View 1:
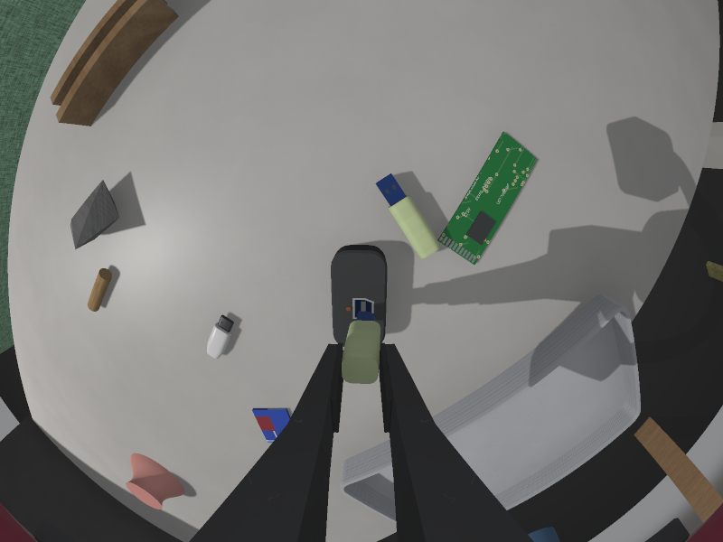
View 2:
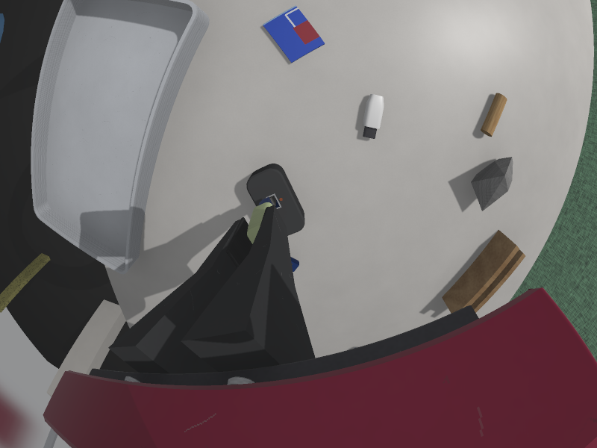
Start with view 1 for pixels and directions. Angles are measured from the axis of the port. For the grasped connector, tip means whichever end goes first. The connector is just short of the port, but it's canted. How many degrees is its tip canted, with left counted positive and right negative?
-3°
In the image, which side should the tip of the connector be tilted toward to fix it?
Left
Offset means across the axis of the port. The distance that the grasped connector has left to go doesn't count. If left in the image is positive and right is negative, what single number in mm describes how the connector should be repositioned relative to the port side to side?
+1.6 mm
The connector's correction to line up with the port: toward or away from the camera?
Toward
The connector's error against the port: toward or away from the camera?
Away
